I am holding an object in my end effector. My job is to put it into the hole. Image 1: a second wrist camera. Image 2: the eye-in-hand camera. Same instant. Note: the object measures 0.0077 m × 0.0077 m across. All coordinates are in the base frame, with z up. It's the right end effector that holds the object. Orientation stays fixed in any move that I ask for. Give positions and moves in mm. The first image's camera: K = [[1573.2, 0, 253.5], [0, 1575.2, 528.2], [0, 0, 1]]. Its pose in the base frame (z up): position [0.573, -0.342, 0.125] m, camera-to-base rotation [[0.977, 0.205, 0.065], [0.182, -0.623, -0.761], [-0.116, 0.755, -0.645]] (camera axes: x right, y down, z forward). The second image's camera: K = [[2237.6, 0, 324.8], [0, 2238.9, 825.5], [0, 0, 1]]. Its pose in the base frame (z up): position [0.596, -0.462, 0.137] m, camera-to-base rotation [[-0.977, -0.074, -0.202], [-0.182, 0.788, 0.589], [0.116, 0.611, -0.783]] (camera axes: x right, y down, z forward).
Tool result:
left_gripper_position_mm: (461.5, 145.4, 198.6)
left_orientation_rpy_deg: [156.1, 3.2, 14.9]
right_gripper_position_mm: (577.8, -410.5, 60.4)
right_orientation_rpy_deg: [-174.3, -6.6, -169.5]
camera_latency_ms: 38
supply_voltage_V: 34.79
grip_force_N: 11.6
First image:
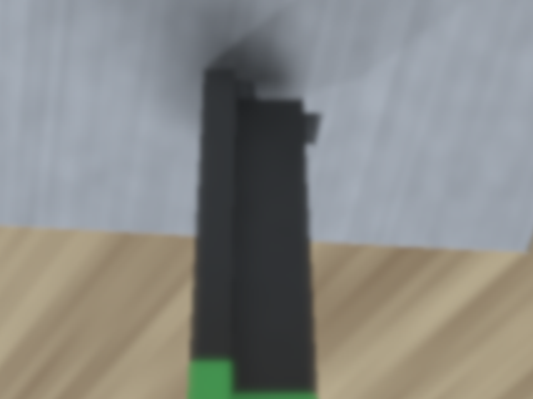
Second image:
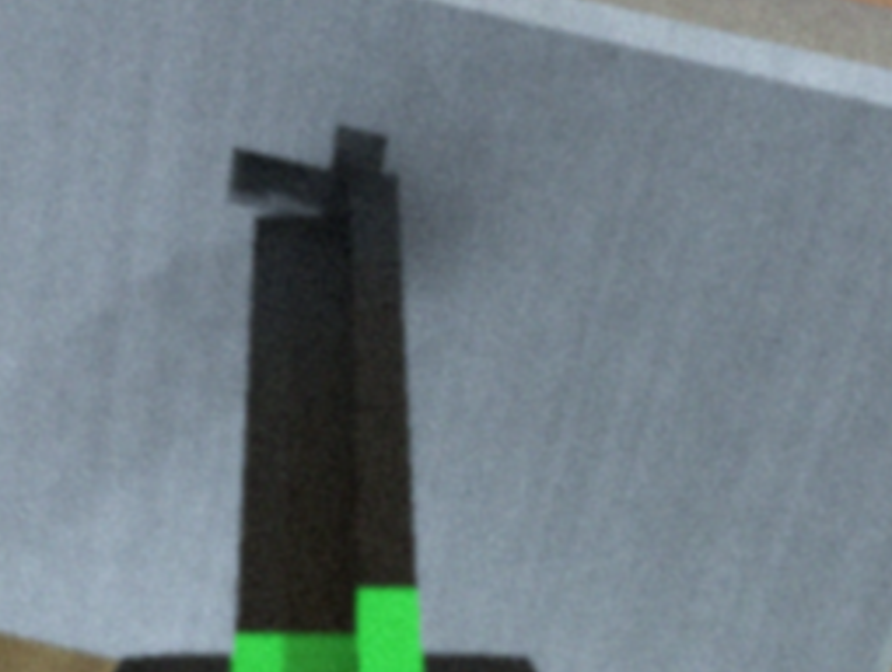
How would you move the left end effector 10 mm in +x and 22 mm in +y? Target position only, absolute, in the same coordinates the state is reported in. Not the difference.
(471.5, 167.4, 198.6)
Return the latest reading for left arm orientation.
[156.1, 3.2, 14.9]
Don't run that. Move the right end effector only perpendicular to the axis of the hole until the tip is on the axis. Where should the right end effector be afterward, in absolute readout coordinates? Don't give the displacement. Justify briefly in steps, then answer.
Now at (577.8, -410.5, 60.4)
Move by (1.8, -1.9, -0.5)
x: 577.8 + 1.8 = 579.6
y: -410.5 - 1.9 = -412.4
z: 60.4 - 0.5 = 59.9
=> (579.6, -412.4, 59.9)
